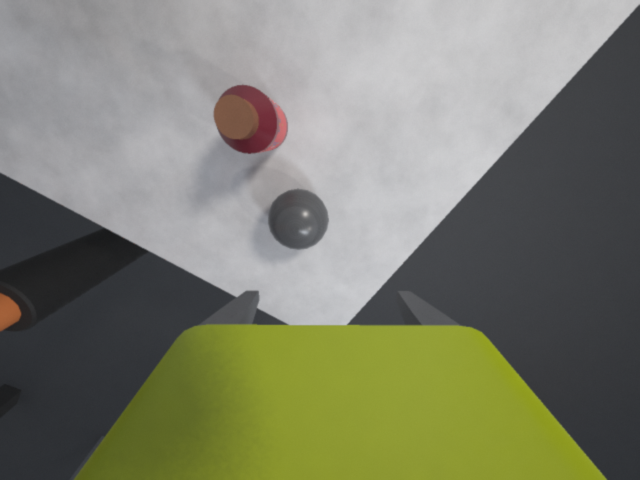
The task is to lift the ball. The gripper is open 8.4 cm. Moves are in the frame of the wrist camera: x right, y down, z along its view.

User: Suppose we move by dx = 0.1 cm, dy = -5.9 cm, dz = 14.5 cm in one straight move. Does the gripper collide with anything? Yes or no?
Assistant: Yes

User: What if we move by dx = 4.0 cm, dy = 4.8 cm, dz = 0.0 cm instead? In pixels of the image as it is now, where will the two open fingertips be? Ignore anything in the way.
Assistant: (323, 372) and (461, 373)

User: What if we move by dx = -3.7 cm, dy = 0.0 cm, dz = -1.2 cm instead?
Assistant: (189, 299) and (338, 300)
